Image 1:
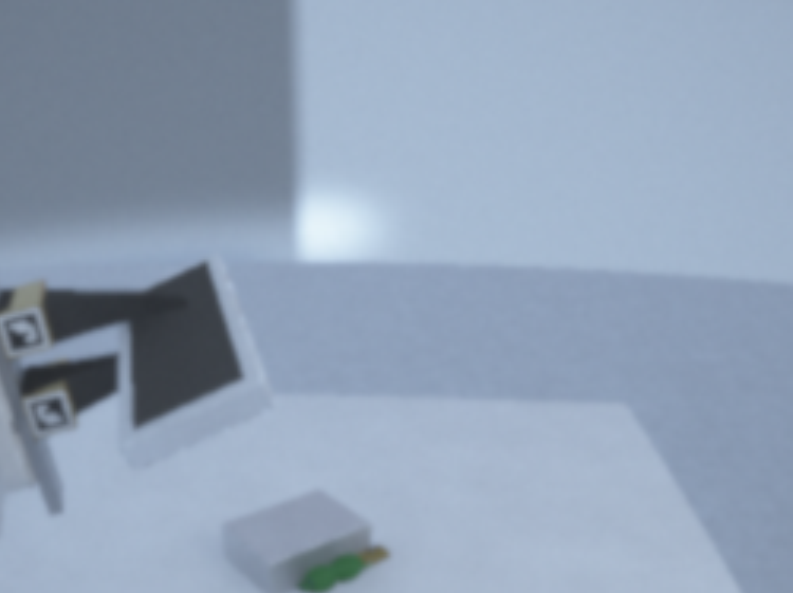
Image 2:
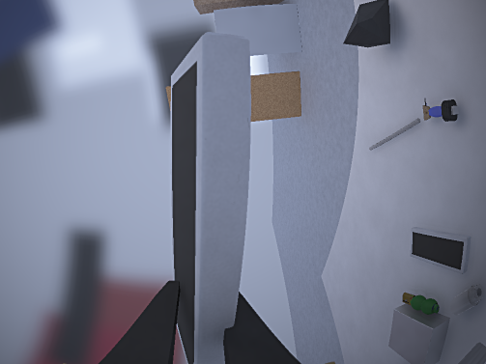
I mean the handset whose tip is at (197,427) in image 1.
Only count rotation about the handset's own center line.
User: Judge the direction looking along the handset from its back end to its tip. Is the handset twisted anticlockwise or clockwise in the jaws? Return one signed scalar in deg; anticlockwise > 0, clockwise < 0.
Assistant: -14
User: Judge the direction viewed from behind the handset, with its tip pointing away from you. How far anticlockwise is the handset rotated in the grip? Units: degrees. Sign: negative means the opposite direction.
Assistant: -14
